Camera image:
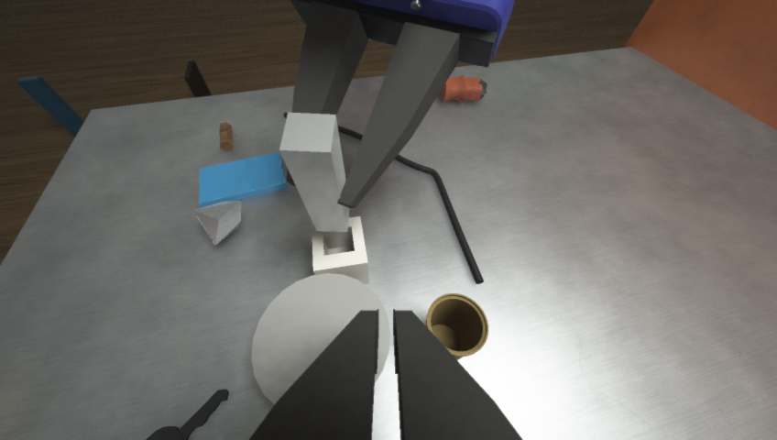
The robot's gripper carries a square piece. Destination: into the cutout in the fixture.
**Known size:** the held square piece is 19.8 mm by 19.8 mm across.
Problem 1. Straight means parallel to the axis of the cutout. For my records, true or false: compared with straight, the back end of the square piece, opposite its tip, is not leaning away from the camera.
True

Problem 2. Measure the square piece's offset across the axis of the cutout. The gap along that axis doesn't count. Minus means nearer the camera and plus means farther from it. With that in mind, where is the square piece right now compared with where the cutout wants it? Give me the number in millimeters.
+5.9 mm

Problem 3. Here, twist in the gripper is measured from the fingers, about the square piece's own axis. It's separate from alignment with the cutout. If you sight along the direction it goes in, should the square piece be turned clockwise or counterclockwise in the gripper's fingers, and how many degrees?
Clockwise, 24 degrees

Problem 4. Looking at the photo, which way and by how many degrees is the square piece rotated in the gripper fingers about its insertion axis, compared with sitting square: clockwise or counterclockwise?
counterclockwise, 24°

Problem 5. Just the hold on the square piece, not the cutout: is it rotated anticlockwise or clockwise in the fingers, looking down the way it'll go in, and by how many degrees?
Anticlockwise, 24°

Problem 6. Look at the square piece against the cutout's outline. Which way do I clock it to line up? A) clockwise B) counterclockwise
B
